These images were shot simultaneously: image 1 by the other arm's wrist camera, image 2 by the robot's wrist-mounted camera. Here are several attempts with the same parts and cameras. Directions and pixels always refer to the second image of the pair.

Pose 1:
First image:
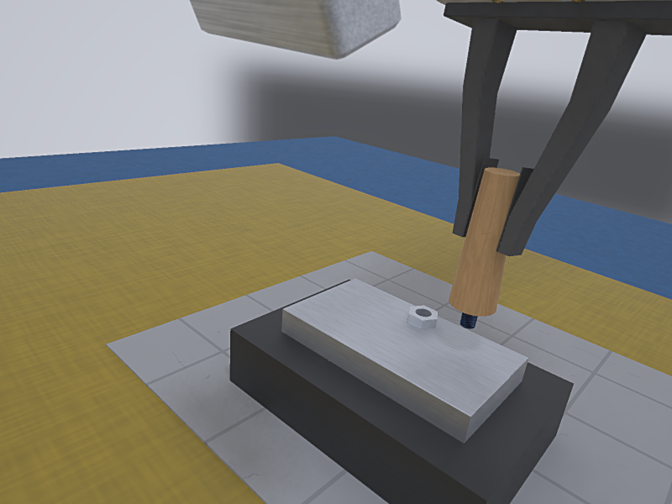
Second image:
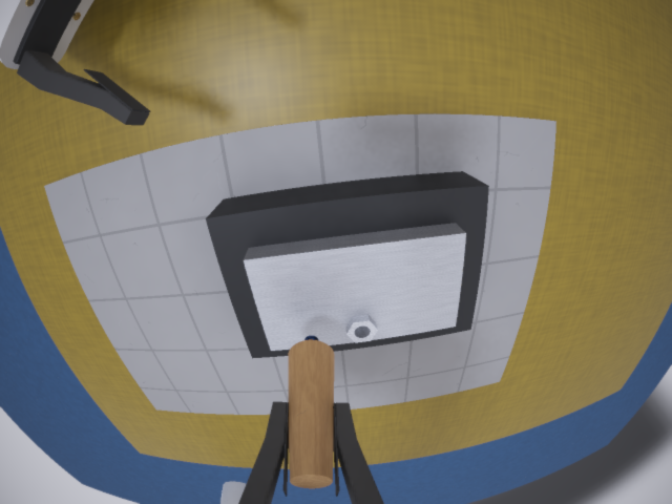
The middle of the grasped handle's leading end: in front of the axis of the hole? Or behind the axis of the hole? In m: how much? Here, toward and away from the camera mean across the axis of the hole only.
in front, 0.0033 m

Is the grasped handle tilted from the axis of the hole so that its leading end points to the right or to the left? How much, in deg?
0 deg

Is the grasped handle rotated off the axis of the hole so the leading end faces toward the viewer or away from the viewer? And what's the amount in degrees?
0 deg

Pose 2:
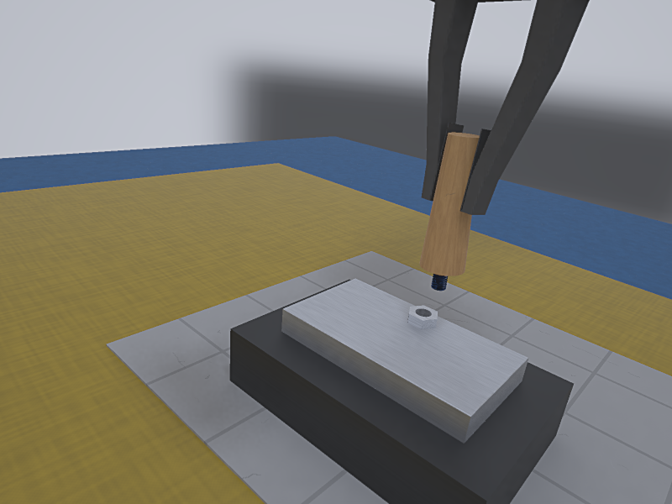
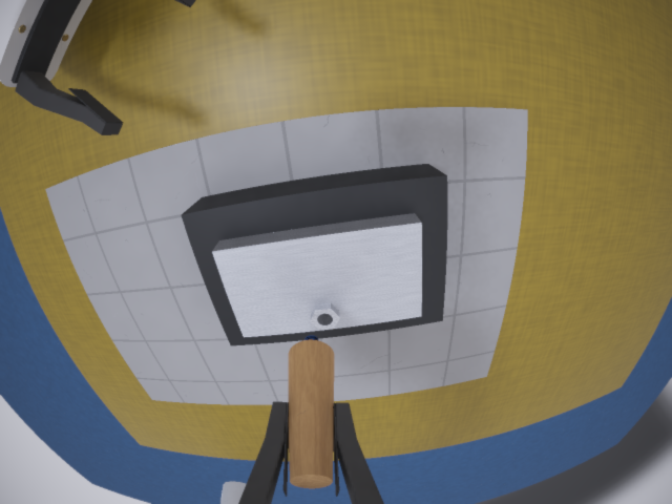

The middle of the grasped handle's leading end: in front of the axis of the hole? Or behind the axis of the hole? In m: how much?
in front, 0.0007 m

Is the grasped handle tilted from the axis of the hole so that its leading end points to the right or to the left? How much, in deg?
left, 1 deg

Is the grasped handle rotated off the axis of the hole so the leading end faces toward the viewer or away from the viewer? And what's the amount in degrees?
0 deg

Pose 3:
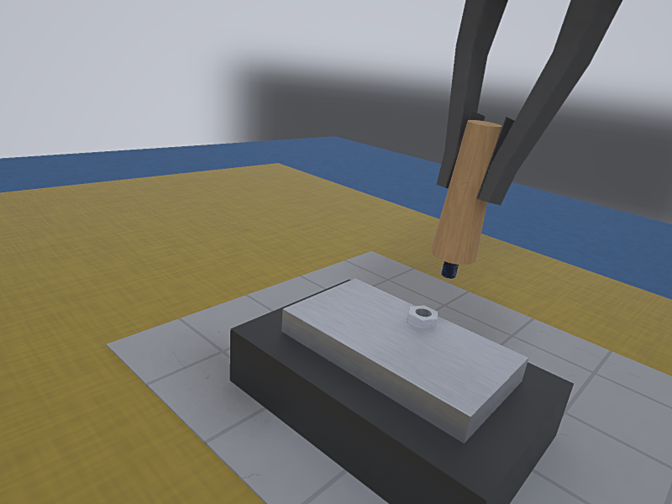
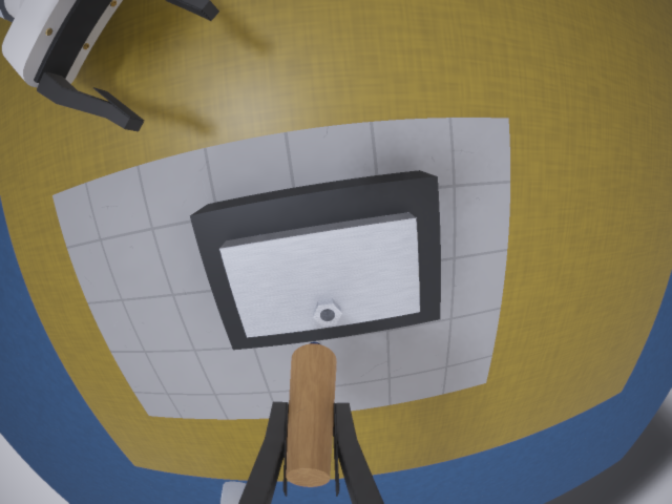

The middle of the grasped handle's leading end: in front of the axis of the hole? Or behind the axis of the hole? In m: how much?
behind, 0.0046 m

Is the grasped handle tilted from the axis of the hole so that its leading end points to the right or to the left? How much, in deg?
right, 2 deg

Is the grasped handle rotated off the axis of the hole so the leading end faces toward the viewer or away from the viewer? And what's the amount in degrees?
0 deg

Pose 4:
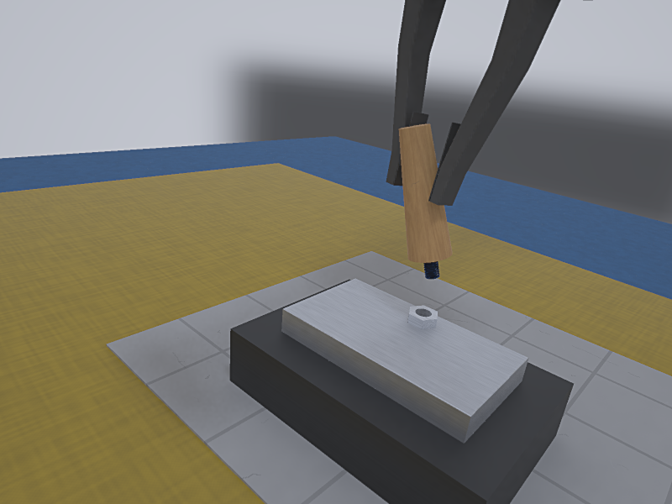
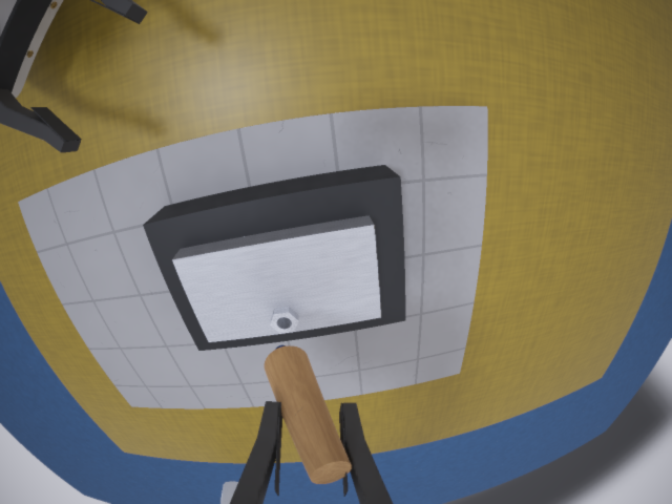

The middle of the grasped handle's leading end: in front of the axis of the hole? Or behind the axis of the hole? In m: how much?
behind, 0.0012 m

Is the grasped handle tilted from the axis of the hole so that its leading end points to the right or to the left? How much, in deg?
left, 14 deg

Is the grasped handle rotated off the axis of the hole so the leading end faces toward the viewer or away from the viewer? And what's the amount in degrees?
away, 9 deg

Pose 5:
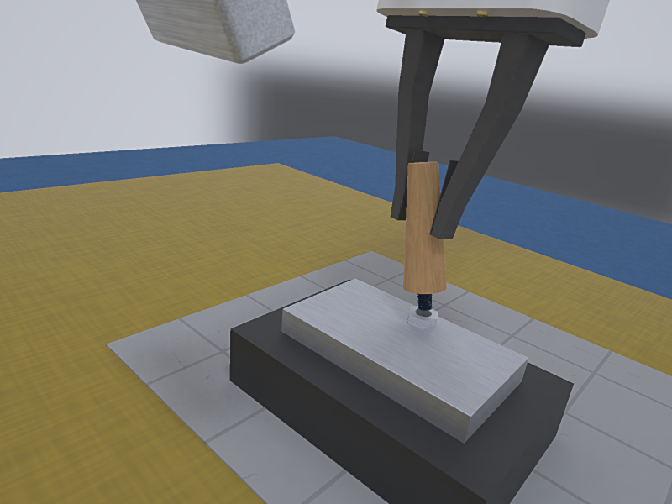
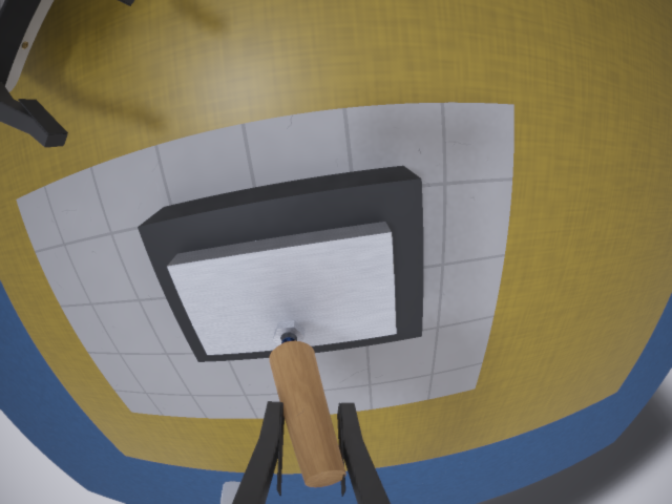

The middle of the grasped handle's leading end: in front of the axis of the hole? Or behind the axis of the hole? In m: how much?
behind, 0.0005 m

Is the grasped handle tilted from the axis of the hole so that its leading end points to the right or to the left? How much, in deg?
left, 13 deg

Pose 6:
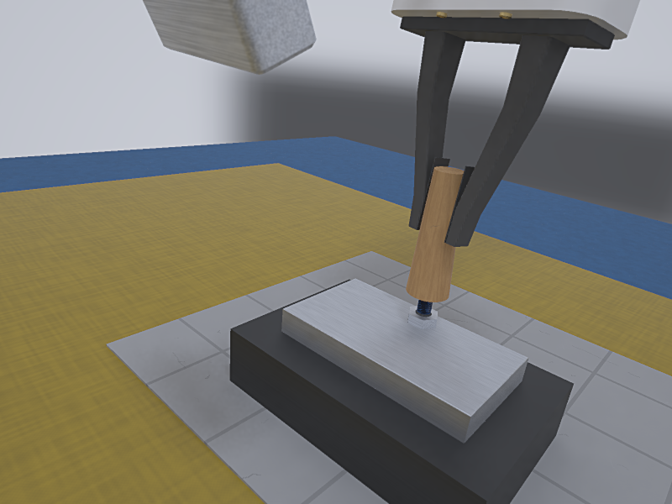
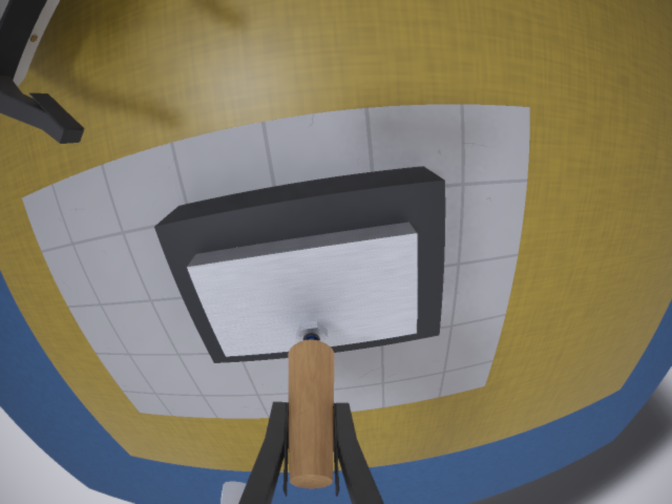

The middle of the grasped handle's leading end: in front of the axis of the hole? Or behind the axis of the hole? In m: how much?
0.0000 m

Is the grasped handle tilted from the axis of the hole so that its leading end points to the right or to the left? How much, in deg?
0 deg

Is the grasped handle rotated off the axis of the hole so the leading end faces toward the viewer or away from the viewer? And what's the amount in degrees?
0 deg
